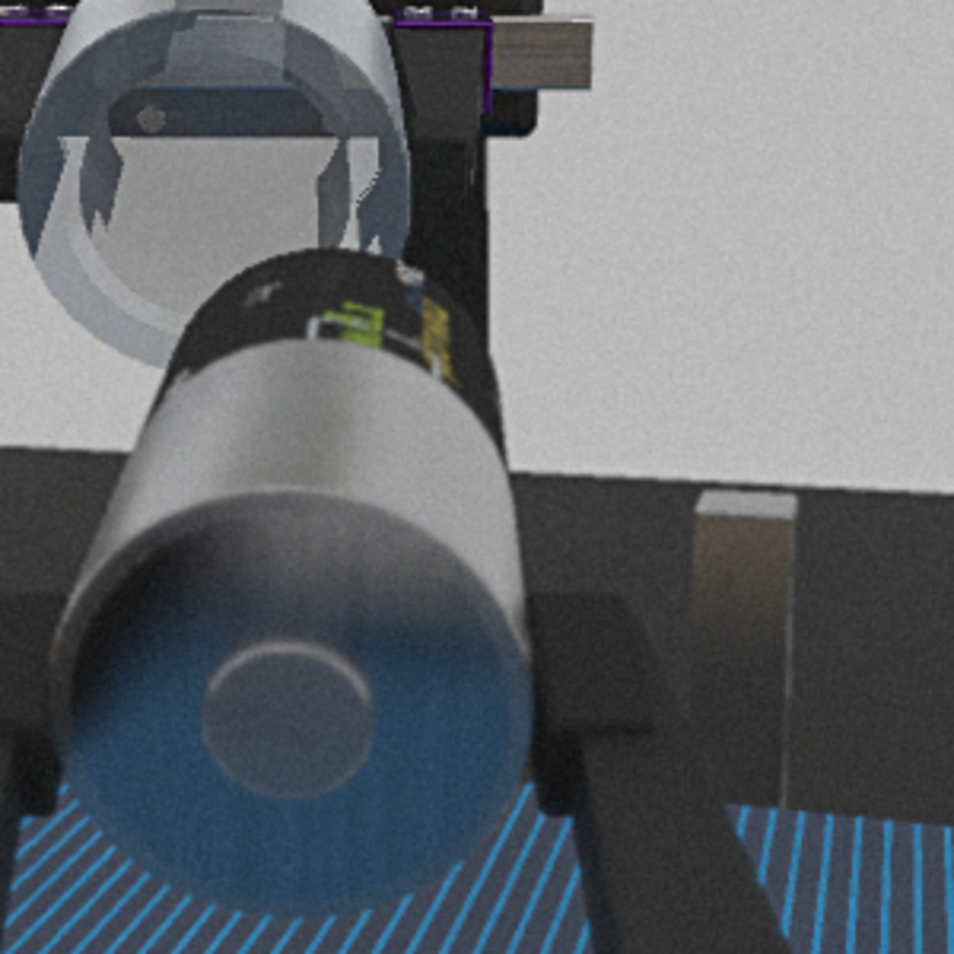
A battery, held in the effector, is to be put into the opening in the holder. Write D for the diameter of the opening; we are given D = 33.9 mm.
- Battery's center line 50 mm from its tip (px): (299, 640)
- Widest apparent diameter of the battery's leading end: 336 px
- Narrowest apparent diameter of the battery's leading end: 314 px
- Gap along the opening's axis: 54.5 mm
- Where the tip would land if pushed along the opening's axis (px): (325, 206)
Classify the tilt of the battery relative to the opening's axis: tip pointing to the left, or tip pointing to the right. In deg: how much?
Right, 4°
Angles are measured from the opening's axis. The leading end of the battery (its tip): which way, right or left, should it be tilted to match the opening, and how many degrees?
Left, 4°
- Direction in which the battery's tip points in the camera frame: [0.05, -0.35, 0.93]
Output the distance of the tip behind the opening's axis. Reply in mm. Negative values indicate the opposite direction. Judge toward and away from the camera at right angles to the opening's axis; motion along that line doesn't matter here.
0.0
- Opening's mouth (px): (214, 201)
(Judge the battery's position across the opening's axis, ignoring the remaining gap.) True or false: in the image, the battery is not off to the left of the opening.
True
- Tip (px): (332, 409)
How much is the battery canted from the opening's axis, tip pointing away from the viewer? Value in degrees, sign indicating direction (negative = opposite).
8
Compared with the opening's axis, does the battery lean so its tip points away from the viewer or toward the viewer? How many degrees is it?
Away, 8°
